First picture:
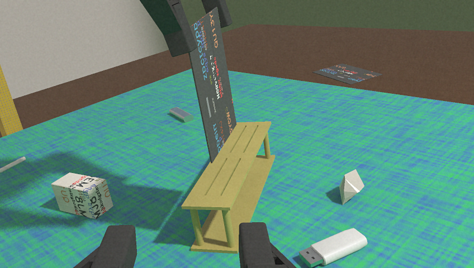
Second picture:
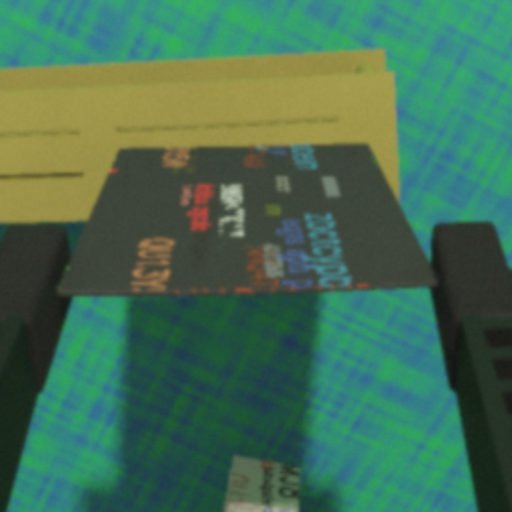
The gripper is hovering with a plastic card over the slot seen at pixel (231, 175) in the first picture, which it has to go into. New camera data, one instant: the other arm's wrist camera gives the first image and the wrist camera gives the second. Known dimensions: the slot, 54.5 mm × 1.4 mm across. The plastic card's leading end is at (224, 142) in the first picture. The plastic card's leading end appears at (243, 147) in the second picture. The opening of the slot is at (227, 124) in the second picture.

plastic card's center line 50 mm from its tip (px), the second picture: (245, 216)
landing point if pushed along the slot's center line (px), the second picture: (251, 117)
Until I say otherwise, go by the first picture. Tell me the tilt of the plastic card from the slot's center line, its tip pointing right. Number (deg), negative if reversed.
0.9
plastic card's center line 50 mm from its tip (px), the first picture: (212, 74)
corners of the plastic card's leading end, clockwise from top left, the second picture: (125, 147), (361, 142), (361, 146), (125, 151)
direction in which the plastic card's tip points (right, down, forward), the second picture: [-0.12, -0.11, 0.99]
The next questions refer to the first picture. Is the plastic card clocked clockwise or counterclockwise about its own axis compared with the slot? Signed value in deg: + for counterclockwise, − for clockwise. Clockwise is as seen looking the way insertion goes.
-2.7
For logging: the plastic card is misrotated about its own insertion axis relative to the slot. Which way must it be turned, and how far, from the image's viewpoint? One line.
counterclockwise 2.7 degrees
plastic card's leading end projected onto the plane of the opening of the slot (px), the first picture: (230, 179)
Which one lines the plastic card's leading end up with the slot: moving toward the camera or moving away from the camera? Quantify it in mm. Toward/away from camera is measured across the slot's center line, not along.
away, 6.1 mm
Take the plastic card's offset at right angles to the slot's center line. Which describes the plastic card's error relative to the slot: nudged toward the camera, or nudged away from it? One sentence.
It's nudged toward the camera.
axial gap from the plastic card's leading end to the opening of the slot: 29.2 mm
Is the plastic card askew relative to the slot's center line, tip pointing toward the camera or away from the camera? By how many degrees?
away, 3.9 degrees
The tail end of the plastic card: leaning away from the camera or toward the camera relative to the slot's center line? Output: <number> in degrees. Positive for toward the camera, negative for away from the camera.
3.9
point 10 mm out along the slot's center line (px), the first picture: (229, 163)
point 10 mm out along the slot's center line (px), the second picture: (223, 134)
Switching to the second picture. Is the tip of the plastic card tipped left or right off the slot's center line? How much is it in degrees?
left, 3.9 degrees
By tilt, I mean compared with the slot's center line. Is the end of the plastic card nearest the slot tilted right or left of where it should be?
left
